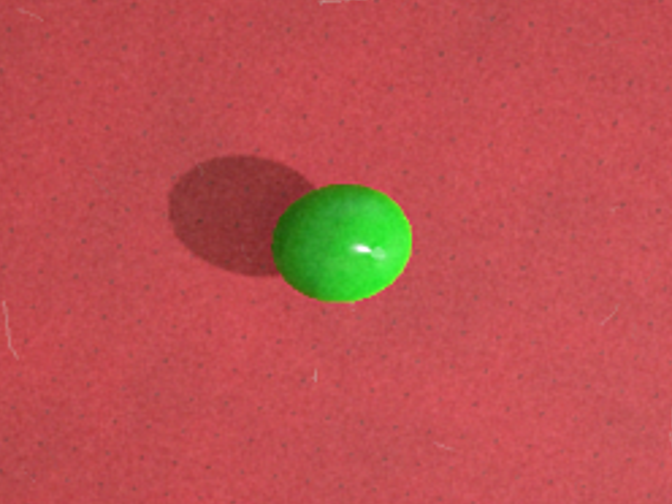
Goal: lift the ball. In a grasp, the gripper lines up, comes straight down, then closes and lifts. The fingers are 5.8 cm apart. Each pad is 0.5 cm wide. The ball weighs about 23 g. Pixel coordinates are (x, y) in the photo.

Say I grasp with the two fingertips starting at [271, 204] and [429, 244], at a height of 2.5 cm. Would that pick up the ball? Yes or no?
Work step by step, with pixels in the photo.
Way in: clear.
The fingers overlap it by 1.6 cm from their tips.
Width at the pads: 3.8 cm
Once gripped, the pads press on it about 20° from head-on.
Weight: about 23 g
Center of mass: [338, 243], 0.7 cm horizontally from the middle of where it's gripped
The pads can hold that.
Answer: Yes
